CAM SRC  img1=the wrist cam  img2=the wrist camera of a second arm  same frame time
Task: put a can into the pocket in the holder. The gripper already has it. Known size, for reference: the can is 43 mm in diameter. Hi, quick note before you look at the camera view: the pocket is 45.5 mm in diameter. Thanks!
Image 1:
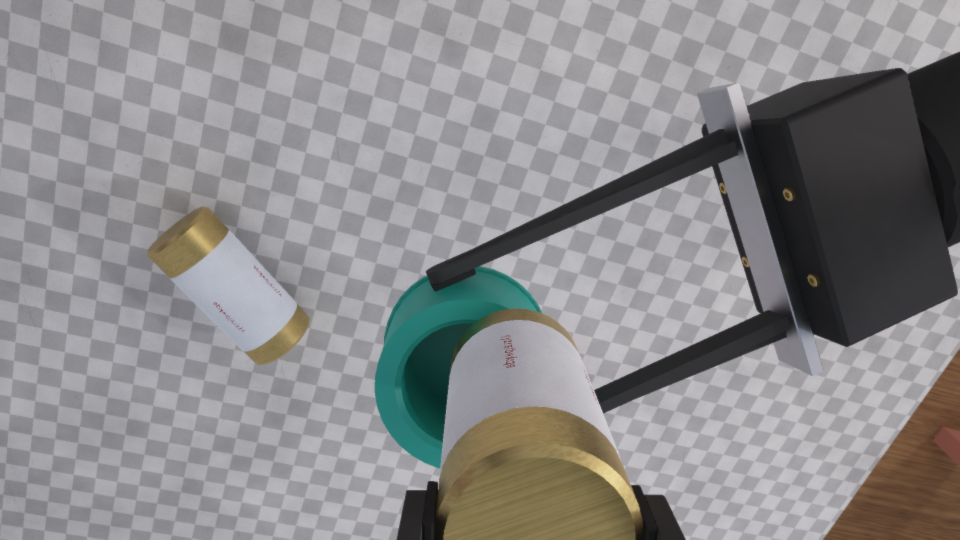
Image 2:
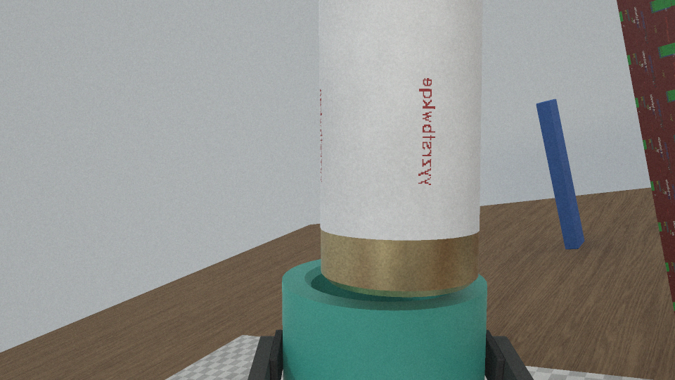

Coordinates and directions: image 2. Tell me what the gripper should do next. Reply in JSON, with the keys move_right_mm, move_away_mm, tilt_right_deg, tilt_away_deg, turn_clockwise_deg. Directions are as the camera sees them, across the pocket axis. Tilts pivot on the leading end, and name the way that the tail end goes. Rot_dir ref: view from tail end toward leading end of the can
{"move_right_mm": -4.6, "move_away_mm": 17.9, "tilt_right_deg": 0, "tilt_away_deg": -1, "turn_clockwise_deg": 0}
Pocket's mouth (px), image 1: [467, 388]
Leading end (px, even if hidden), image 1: [515, 368]
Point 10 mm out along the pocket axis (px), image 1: [467, 400]
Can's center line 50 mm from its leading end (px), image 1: [525, 440]
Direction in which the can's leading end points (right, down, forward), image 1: [0.00, -0.24, 0.97]
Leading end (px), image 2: [398, 277]
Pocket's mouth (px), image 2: [382, 276]
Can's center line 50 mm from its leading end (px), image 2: [398, 95]
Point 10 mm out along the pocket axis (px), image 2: [382, 245]
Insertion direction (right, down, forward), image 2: [0.00, 1.00, 0.09]
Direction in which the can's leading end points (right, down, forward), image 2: [0.00, 1.00, 0.07]
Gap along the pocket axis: 4.9 mm
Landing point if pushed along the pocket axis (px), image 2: [398, 294]
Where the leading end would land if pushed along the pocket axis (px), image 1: [514, 363]
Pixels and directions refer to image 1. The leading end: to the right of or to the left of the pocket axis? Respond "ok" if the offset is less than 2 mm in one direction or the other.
Right
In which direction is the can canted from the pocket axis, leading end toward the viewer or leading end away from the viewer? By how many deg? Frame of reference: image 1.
Toward, 1 degree
